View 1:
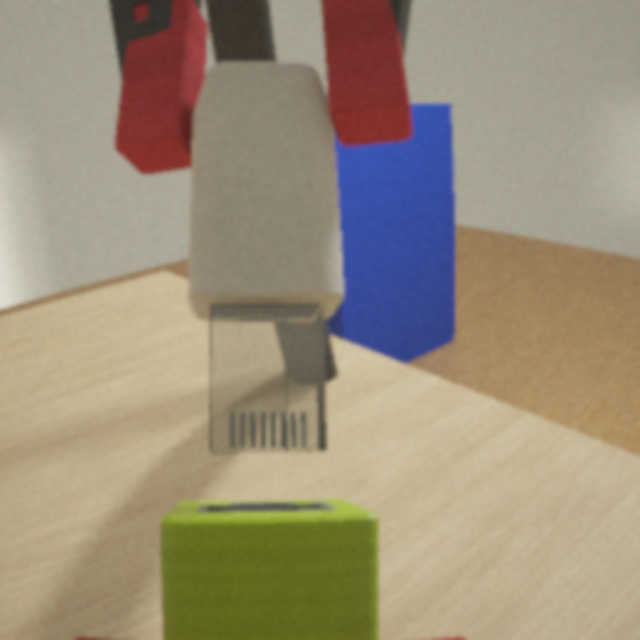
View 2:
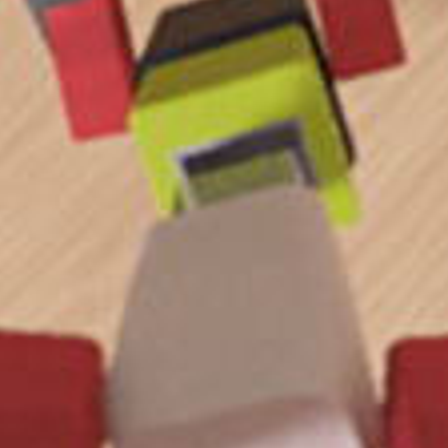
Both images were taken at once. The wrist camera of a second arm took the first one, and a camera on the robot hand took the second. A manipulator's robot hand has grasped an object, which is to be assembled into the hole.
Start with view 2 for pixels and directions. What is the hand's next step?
It's lined up and straight, so slide it straight in.
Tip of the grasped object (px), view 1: (266, 453)
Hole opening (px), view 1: (265, 507)
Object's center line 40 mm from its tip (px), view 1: (262, 110)
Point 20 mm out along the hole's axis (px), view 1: (262, 316)
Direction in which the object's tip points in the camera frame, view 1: [0.02, 0.98, -0.22]
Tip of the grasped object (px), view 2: (244, 195)
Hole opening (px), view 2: (246, 171)
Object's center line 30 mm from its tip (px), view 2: (244, 359)
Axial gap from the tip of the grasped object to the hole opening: 5.7 mm
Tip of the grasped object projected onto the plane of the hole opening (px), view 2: (244, 173)
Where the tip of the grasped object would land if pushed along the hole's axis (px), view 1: (267, 507)
